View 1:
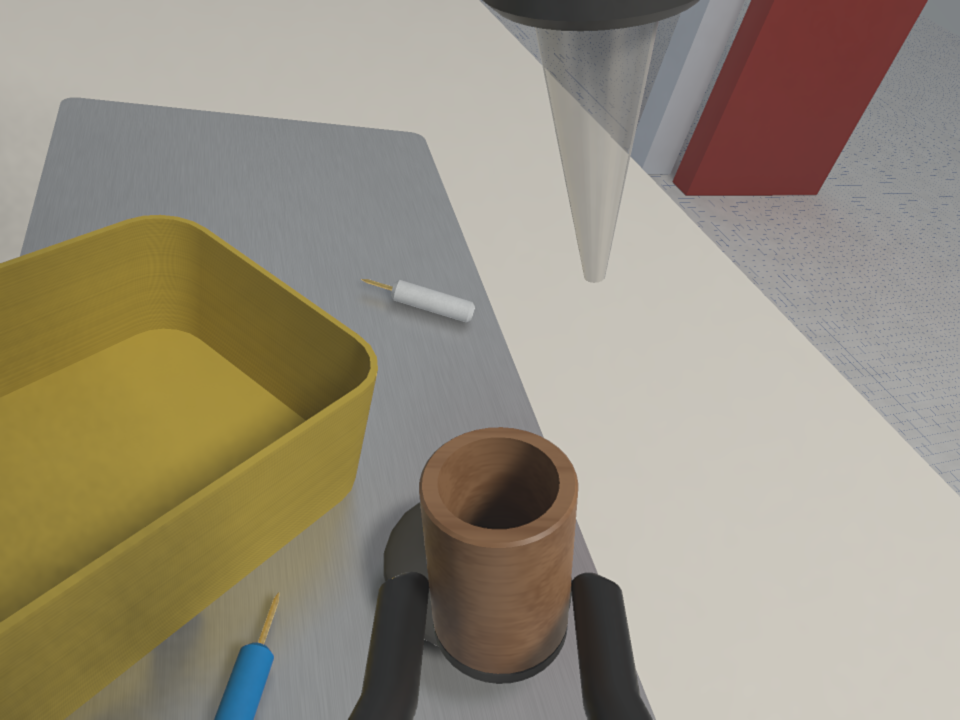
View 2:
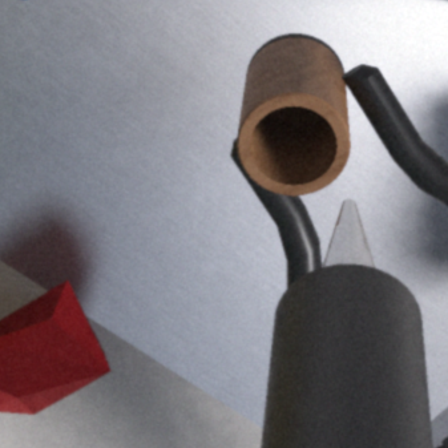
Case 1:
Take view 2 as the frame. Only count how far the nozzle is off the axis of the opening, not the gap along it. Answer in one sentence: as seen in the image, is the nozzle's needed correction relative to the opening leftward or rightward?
Its needed correction is leftward.
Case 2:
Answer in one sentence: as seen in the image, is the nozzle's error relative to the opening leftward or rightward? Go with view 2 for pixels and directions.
Its error is rightward.
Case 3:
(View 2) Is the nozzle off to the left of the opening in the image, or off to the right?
It's off to the right.
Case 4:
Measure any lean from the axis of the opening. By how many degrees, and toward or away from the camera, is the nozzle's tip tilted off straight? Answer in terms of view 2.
4 degrees, toward the camera.
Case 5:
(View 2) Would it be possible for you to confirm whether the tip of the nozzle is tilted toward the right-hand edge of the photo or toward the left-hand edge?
It is tilted toward the right-hand edge.
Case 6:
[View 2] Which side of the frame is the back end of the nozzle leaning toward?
Left
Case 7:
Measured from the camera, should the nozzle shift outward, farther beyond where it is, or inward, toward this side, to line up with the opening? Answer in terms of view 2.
Outward
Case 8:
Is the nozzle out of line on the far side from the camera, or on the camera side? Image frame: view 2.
On the camera side, 4.5 mm.
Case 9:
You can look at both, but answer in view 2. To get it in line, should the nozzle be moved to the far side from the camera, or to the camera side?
To the far side from the camera, 4.5 mm.
